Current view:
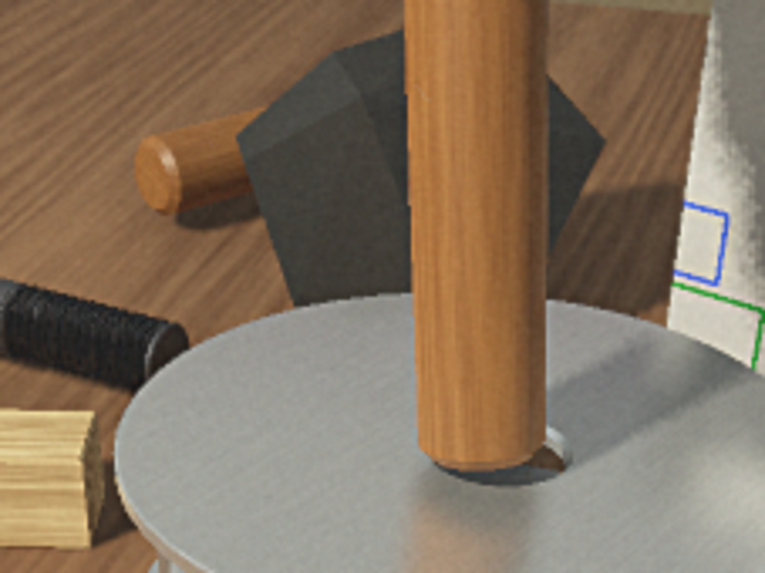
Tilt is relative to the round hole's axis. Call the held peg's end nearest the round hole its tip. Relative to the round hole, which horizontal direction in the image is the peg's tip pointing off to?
Right

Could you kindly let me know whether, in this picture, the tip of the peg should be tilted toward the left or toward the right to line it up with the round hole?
The tip should be tilted toward the left.

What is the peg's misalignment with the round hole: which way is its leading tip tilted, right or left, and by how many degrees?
Right, 5 degrees

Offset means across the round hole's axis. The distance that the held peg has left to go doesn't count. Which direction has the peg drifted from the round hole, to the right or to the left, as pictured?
It has drifted to the left.

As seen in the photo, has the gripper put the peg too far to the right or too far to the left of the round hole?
It has put it too far to the left.

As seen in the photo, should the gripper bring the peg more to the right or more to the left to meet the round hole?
It should bring it more to the right.

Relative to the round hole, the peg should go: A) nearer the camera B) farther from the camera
B

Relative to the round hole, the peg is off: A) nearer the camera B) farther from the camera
A

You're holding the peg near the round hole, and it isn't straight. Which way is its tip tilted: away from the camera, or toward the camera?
toward

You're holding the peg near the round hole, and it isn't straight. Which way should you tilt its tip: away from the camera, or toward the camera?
away

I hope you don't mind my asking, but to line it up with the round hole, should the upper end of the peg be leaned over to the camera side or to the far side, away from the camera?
Camera side
